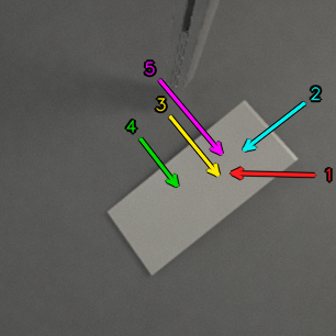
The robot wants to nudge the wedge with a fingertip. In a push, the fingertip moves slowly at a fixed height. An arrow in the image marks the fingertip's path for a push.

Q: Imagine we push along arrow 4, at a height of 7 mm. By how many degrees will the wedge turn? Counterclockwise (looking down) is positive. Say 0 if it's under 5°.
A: 20
